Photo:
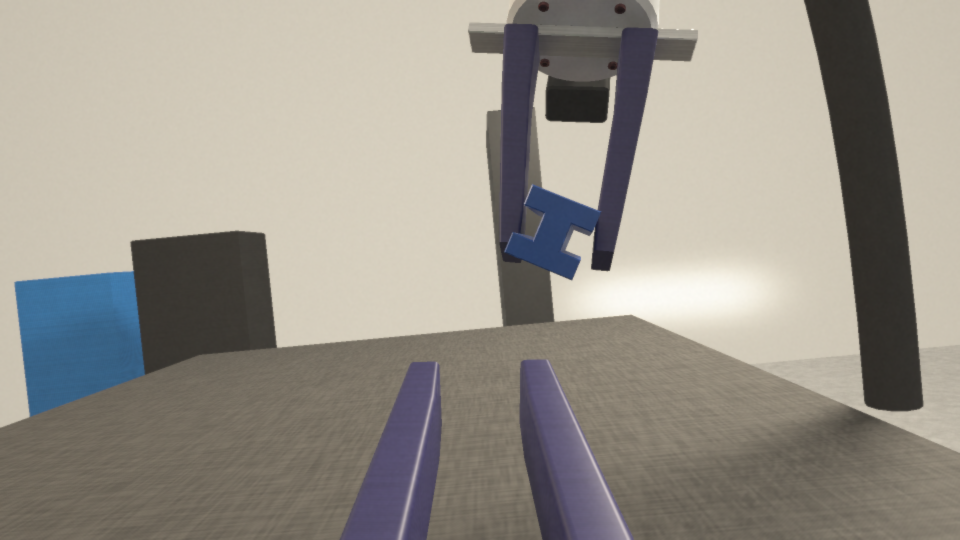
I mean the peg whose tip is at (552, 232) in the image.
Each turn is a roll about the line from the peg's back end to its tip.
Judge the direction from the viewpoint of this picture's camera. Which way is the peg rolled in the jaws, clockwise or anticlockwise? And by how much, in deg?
17° clockwise

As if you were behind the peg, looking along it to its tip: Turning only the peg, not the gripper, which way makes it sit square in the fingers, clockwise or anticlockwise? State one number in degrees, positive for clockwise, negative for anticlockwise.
17

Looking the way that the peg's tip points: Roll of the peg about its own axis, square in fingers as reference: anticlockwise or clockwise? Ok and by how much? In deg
17° anticlockwise
